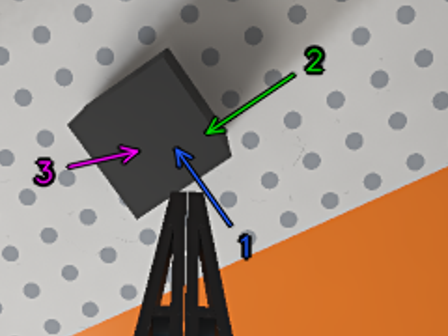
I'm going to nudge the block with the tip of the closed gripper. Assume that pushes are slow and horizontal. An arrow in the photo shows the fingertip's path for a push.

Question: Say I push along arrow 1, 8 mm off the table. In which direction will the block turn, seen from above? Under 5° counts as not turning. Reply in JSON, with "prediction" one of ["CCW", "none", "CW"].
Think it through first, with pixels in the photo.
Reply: The push goes from (230, 225) to (176, 149).
In the photo, it goes mostly up.
The center of mass is at (153, 128). Projected to the push's height, it's at (155, 120).
The push's line passes through the center of mass.
Pushing up, through the center of mass, slides it with almost no turn.
Answer: {"prediction": "none"}
